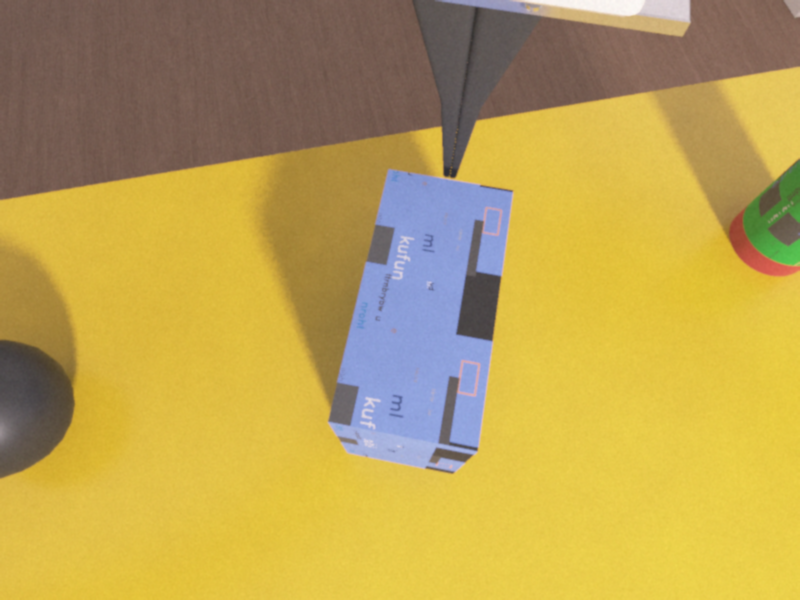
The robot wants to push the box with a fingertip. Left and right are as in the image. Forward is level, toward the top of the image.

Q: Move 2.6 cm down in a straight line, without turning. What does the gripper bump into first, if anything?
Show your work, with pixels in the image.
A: Path of the gripper's tip: (450, 173) to (445, 201)
Height above the table: 7.6 cm to 5.1 cm
Nothing is in the way.
Answer: Nothing
